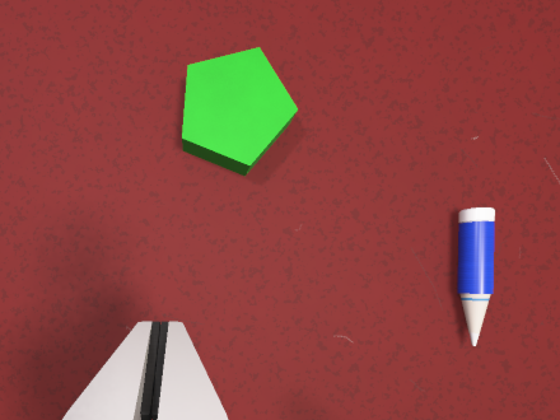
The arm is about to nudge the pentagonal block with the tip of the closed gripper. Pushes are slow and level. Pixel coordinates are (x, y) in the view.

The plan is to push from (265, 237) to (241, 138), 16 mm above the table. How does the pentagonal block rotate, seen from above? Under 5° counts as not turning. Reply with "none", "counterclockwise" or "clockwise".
none
